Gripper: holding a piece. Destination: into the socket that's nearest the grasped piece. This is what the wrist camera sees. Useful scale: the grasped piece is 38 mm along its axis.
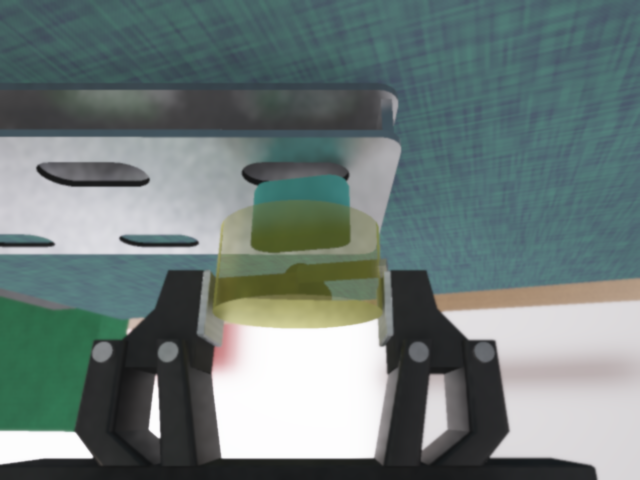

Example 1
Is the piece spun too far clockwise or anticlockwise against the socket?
anticlockwise
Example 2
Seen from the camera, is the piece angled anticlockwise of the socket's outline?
Yes
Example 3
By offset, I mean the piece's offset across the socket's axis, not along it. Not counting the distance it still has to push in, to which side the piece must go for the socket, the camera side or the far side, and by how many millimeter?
To the camera side, 1.9 mm.
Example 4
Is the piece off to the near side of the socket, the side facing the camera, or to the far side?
far
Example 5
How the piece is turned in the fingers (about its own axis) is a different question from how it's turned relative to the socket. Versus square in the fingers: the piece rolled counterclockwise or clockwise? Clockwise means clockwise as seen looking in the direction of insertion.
Counterclockwise
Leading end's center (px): (301, 187)
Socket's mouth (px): (295, 175)
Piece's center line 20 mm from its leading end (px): (299, 251)
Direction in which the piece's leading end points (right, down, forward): [0.00, -0.93, 0.36]
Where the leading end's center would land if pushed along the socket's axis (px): (301, 178)
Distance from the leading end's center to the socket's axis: 2.6 mm
